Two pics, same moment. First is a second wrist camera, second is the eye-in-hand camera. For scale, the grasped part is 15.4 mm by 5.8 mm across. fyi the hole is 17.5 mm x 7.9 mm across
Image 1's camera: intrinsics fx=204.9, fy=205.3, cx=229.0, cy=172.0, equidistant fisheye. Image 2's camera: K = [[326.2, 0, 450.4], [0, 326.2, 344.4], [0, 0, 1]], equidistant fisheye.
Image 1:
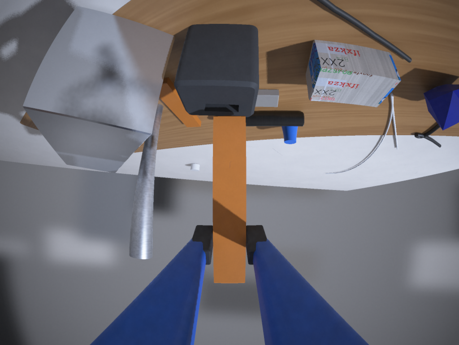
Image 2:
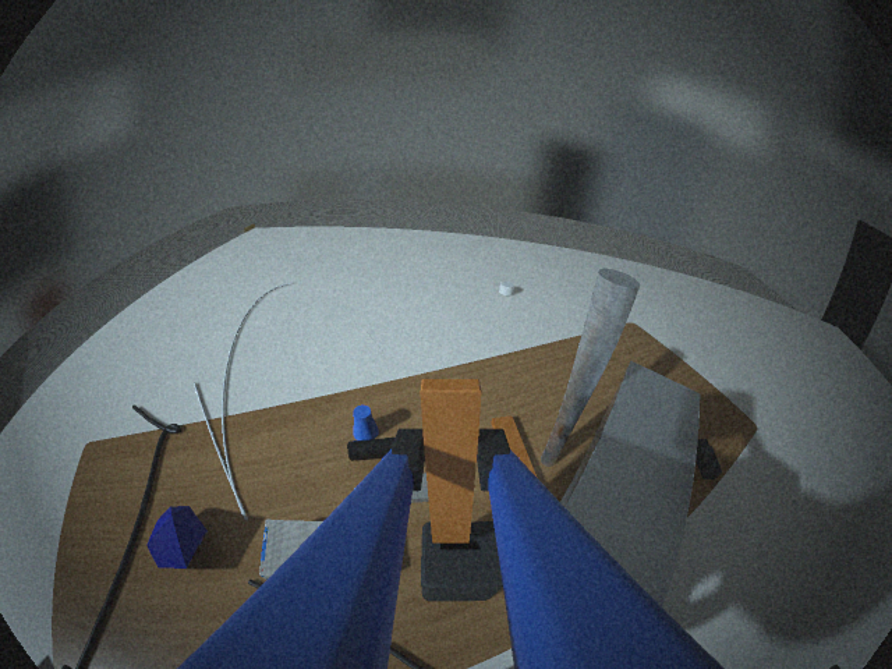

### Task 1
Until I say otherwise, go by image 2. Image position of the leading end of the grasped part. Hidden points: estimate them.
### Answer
(450, 537)

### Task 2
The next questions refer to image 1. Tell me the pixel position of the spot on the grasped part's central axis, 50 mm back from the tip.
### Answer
(229, 221)

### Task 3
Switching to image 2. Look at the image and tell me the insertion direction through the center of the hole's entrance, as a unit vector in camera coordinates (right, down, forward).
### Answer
[-0.06, 0.81, 0.58]

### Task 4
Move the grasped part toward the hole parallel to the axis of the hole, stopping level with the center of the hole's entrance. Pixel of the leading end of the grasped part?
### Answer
(450, 541)

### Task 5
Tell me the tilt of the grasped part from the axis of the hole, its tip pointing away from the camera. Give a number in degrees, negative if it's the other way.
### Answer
-6

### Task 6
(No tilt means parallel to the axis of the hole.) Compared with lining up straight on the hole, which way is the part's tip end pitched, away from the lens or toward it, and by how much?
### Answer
Toward the lens, 6°

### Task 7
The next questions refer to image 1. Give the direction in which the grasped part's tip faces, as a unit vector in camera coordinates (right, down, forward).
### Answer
[0.00, -1.00, 0.06]

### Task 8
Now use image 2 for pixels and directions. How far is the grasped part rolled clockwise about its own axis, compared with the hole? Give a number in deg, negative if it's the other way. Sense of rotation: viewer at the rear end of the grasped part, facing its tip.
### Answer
+1

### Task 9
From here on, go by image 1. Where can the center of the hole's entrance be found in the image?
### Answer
(221, 108)

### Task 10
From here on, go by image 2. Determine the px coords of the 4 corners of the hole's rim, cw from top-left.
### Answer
(440, 533), (479, 533), (480, 549), (440, 549)

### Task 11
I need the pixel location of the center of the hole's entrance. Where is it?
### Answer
(460, 541)

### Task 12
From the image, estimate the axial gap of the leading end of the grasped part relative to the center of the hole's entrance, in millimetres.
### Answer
4.9 mm

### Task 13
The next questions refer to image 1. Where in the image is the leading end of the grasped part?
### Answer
(229, 117)

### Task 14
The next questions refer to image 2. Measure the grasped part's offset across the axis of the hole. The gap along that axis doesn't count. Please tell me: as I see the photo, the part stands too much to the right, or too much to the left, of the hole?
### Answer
Too much to the left

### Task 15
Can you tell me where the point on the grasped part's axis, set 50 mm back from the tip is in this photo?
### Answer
(450, 465)

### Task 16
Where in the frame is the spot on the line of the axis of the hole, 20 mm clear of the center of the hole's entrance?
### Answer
(464, 525)

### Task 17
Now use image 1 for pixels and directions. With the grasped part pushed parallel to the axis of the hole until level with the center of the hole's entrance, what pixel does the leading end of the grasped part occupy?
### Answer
(230, 108)

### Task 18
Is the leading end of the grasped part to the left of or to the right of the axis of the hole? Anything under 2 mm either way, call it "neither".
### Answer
Right

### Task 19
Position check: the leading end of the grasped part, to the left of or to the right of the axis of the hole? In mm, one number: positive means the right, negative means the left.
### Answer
+4.5
